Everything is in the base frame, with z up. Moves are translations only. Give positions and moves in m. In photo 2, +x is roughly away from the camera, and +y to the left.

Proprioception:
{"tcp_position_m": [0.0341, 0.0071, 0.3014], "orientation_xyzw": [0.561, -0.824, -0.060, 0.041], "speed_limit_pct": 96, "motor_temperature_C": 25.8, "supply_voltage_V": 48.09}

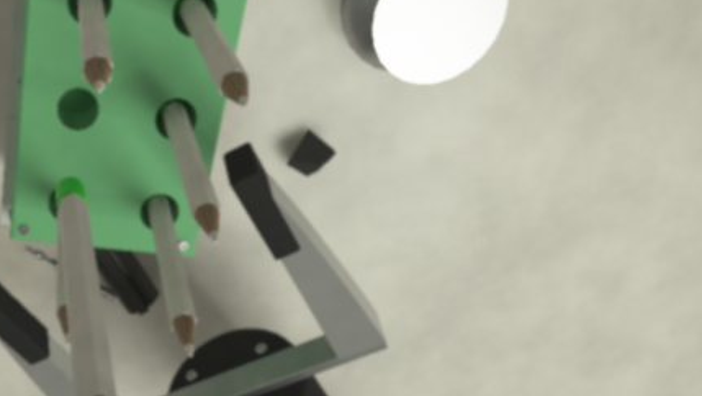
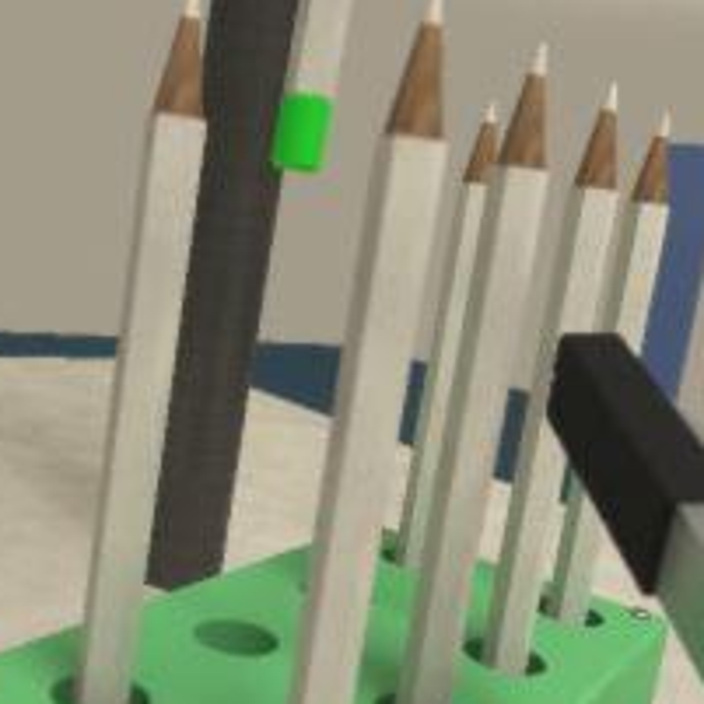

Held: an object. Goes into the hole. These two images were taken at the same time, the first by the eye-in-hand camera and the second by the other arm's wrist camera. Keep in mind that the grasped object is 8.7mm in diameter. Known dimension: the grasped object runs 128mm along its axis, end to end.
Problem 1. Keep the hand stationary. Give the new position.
[0.0341, 0.0071, 0.3014]
